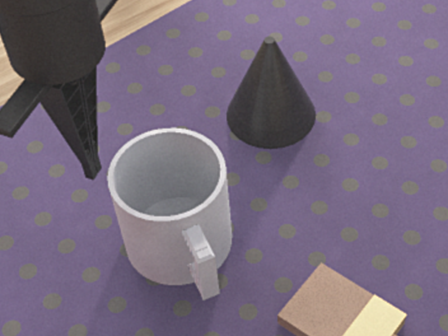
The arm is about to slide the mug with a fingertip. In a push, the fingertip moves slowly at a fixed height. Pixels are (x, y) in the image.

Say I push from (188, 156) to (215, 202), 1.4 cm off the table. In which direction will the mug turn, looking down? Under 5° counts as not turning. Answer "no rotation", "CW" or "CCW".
CW
